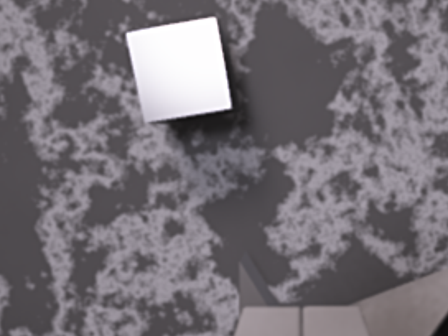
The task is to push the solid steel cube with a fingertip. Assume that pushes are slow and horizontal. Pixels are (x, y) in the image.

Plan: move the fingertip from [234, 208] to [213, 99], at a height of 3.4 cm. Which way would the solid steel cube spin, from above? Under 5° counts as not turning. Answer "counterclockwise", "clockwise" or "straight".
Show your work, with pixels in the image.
In the image, it goes mostly up.
The center of mass is at [188, 75]. Projected to the push's height, it's at [181, 72].
The push's line passes right of the center of mass.
Pushing up, right of the center of mass, turns it counterclockwise.
Answer: counterclockwise
